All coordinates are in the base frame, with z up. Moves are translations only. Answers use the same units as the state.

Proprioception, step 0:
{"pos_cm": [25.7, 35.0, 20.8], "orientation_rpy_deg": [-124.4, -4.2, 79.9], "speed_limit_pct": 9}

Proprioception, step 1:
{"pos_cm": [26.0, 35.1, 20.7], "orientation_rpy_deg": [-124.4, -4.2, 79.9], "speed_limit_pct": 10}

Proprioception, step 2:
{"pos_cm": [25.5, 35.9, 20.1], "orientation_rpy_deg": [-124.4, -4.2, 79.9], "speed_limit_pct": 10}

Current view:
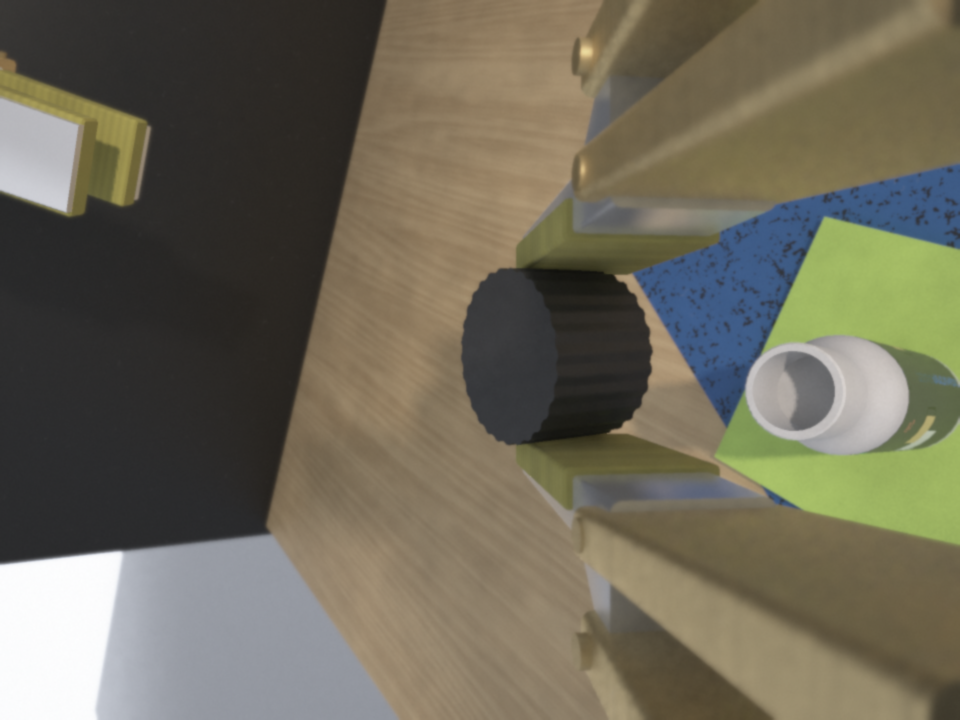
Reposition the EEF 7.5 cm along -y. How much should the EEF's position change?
[0.0, -7.5, 0.0]
